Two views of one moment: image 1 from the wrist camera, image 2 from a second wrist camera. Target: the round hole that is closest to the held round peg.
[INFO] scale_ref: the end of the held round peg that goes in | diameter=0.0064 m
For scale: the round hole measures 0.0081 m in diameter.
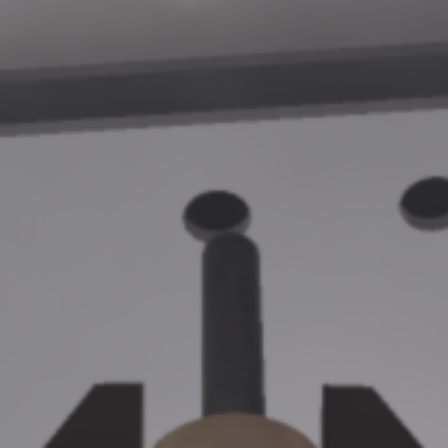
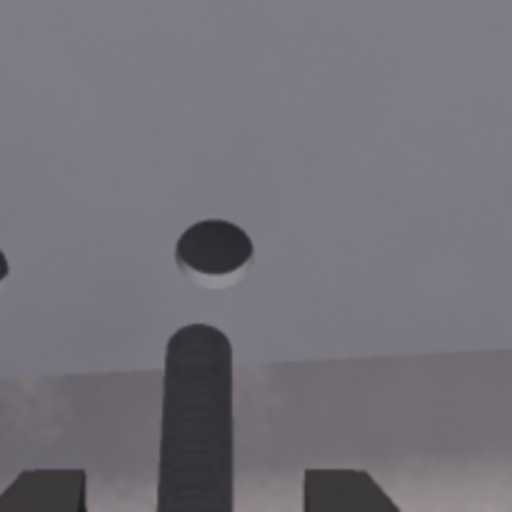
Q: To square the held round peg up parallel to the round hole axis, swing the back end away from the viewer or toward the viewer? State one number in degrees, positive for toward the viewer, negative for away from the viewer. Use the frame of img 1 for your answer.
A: 0
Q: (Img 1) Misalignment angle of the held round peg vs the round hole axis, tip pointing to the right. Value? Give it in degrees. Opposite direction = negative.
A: 1
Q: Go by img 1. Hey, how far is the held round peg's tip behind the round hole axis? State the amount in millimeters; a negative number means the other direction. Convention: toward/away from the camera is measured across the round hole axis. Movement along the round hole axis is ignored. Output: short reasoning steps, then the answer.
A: Img 1: tip at [230, 251], round hole at [217, 217]
Img 2: tip at [199, 347], round hole at [214, 254]
Let g be the gap along the axis, d the offset away from img 1's camera, and s the offset to the right in img 1
s ≈ 1.4 mm
In img 1 it looks 3.8 mm out along the axis: 0.61 g + 0.79 d = 3.8
In img 2 it looks 8.8 mm out along the axis: 0.53 g - 0.85 d + 0.06 s = 8.8
Solving: g = 10.8 mm, d = -3.5 mm
Final answer: -3.5
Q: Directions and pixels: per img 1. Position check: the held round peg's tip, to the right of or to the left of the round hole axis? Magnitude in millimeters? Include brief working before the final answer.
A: Tip at [230, 251], round hole at [217, 217]
Gap along the axis ≈ 10.7 mm
Pushed straight in, it lands at [228, 193]
Its miss has a component of 12.4 px to the right
Scale that way ≈ 8.57 px/mm
Offset = 12.4 / 8.57 = 1.4 mm
Final answer: Right, 1.4 mm
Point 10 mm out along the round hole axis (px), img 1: [218, 272]
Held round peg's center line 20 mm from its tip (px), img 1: [232, 374]
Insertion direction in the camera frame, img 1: [0.00, -0.56, 0.83]
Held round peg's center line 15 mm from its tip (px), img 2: [196, 452]
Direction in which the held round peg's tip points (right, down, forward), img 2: [0.00, -0.33, 0.94]
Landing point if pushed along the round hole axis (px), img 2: [202, 285]
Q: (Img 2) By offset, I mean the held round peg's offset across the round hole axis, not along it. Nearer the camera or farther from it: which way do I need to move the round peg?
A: Nearer the camera.
